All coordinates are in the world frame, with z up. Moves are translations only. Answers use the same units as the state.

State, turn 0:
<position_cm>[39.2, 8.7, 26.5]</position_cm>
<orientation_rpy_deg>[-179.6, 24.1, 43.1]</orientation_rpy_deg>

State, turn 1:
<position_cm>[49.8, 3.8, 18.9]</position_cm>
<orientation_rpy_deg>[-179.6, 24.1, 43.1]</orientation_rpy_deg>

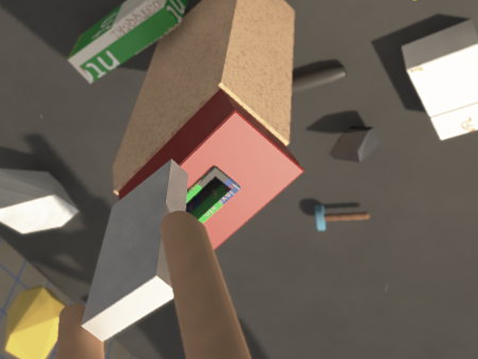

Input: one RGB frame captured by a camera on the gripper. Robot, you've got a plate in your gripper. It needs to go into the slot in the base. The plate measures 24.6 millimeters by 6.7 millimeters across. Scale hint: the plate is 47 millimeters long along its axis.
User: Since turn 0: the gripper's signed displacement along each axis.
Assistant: [10.6, -4.9, -7.6]
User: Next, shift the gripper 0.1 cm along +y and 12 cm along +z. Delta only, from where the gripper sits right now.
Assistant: [0.0, 0.1, 12.0]
